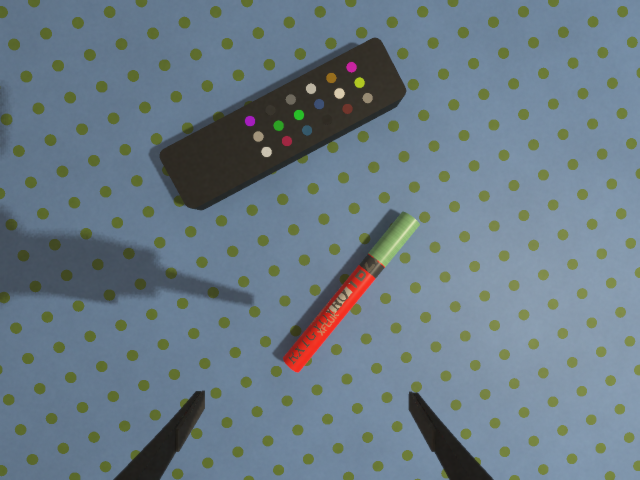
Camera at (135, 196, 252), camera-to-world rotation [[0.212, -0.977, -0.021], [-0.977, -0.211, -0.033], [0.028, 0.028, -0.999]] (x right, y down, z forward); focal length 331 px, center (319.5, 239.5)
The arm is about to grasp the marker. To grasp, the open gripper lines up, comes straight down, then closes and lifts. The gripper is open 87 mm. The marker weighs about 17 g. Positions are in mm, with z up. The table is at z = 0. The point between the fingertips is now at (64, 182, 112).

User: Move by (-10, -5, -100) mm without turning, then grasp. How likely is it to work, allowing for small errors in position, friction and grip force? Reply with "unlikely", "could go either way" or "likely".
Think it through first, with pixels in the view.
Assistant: Open fingertips: (252, 343) and (371, 345)
Their height above the table: 12 mm
Way in: clear.
The fingers overlap it by 4 mm from their tips.
They meet a corner or a slope.
That's too steep for friction to hold.
Answer: unlikely

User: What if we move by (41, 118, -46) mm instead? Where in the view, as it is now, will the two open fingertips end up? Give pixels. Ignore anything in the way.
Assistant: (35, 243) and (195, 246)
